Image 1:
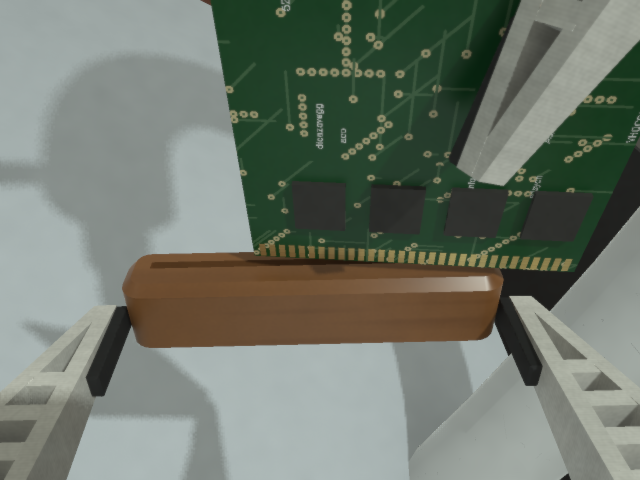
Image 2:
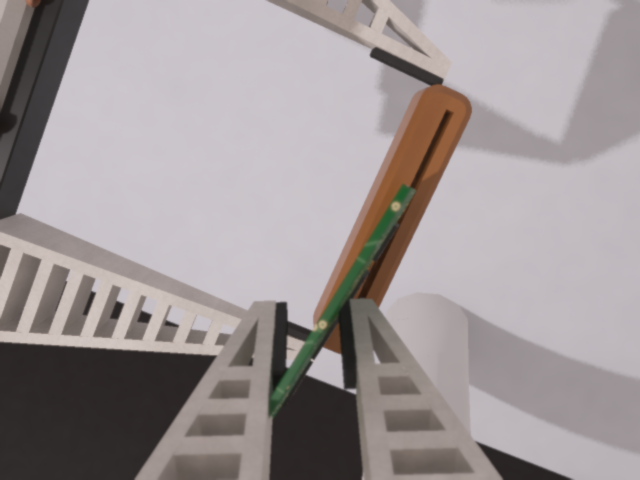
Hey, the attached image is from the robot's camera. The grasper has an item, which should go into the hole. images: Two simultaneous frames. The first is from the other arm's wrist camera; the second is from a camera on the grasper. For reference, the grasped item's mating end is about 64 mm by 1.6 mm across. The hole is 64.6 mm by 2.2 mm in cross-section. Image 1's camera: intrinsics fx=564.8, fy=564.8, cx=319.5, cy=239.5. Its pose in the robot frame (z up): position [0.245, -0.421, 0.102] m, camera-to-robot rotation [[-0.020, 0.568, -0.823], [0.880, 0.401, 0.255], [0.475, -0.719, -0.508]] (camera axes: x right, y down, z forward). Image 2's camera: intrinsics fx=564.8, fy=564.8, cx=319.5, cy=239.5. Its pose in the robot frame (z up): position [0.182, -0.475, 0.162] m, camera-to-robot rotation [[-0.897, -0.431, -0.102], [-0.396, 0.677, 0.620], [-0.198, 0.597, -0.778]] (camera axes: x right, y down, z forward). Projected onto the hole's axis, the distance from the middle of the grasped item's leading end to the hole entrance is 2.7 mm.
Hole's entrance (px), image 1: (304, 262)
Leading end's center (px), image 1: (410, 261)
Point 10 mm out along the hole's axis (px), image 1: (302, 222)
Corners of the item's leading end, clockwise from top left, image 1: (261, 250), (566, 266), (567, 272), (260, 256)
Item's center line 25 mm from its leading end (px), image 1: (423, 166)
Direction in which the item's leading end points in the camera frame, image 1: [0.03, 0.67, 0.74]
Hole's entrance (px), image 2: (397, 222)
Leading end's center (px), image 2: (350, 290)
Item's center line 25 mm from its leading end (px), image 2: (337, 308)
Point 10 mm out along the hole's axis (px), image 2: (403, 229)
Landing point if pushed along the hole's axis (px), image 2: (350, 287)
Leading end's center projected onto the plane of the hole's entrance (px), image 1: (409, 271)
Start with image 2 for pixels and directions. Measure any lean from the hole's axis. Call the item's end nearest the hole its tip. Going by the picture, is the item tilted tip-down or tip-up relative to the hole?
tip-down
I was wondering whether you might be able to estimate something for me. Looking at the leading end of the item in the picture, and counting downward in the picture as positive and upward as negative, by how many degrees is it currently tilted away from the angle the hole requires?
+6.4°
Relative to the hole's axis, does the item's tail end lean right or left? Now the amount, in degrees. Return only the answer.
11.4° left
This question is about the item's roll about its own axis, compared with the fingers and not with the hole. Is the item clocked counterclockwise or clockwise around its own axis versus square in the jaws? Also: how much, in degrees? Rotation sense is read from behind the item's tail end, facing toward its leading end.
32.1° clockwise
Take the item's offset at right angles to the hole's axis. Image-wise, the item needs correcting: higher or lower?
Higher
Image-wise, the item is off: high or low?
Low
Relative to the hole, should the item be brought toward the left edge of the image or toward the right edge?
It should be brought toward the right edge.
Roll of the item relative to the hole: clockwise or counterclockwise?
Clockwise
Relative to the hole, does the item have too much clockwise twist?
Yes.
